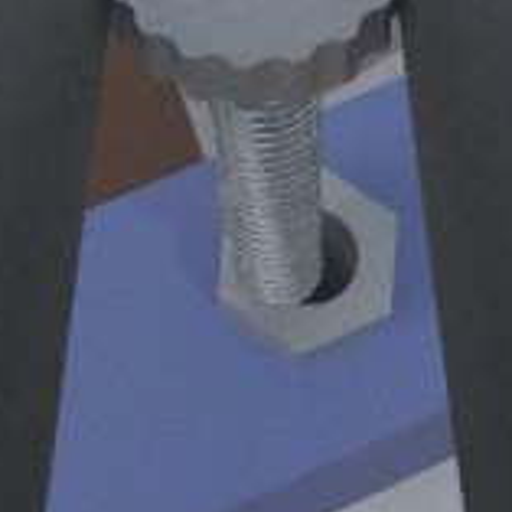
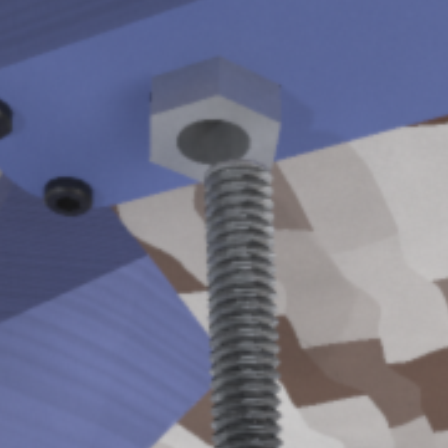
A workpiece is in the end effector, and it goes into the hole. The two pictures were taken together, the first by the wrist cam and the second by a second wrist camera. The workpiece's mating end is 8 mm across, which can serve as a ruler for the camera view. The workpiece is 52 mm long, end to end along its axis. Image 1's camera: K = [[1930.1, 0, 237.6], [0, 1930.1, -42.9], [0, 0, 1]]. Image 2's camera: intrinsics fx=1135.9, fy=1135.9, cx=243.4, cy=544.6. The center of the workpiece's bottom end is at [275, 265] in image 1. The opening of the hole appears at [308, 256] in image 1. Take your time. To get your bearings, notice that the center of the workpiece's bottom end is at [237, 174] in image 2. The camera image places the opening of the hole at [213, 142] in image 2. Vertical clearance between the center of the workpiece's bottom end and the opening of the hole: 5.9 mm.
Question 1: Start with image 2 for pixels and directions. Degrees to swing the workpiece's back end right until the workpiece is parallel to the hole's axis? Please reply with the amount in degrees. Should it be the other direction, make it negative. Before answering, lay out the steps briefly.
Tip at [237, 174]
30 mm back along its center line: [247, 431]
If it were straight, that would be at [236, 419]
The difference has a component of 10.9 px right
At about 9.26 px/mm, that's 10.9 / 9.26 = 1.2 mm
Its back end leans asin(1.2 / 30) = 2° that way, so its tip points left
Final answer: -2
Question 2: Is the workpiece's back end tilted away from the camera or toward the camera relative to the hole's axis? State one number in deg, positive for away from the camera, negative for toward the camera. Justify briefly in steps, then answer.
If it were straight, the workpiece would be seen about 56° from end-on
It's seen about 64° from end-on
Its back end leans 64 - 56 = 8° away from the camera, so its tip points toward the camera
Final answer: 8
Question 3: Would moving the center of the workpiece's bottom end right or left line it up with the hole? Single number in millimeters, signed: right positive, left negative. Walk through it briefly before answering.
Tip at [237, 174], hole at [213, 142]
Gap along the axis ≈ 5.9 mm
Pushed straight in, it lands at [238, 129]
Its miss has a component of 24.3 px right
Scale that way ≈ 8.62 px/mm
Offset = 24.3 / 8.62 = 2.8 mm
Final answer: -2.8
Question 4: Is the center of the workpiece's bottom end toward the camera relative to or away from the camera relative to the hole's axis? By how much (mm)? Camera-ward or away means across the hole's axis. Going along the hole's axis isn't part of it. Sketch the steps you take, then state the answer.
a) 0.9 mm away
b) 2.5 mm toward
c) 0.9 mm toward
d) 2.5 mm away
Image 2: tip at [237, 174], hole at [213, 142]
Image 1: tip at [275, 265], hole at [308, 256]
Let g be the gap along the axis, d the offset away from image 2's camera, and s the offset to the right in image 2
s ≈ 2.8 mm
In image 2 it looks 3.3 mm out along the axis: 0.81 g + 0.58 d - 0.01 s = 3.3
In image 1 it looks -1.0 mm out along the axis: 0.27 g + 0.96 d - 0.07 s = -1.0
Solving: g = 5.9 mm, d = -2.5 mm
Final answer: b
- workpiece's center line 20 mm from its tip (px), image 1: [268, 158]
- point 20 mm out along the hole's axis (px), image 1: [315, 186]
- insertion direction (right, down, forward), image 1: [0.01, 0.41, 0.91]
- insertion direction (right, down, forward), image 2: [0.00, -0.96, 0.28]
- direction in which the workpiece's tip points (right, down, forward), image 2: [-0.03, -0.99, 0.14]
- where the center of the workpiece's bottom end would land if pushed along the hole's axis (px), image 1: [275, 283]
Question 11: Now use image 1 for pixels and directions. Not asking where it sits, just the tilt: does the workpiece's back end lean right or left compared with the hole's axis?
left
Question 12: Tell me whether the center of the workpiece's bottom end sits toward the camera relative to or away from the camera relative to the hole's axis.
toward
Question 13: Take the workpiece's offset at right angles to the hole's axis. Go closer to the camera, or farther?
Farther.
